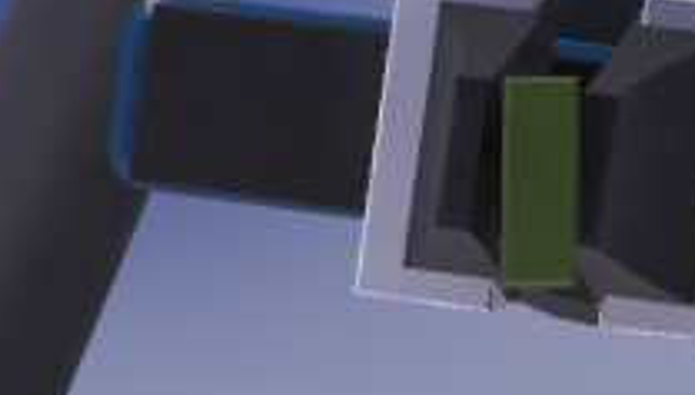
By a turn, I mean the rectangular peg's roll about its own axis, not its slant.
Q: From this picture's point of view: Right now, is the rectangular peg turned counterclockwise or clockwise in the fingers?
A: Counterclockwise
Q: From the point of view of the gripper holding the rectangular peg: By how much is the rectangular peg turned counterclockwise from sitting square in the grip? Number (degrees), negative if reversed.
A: -8
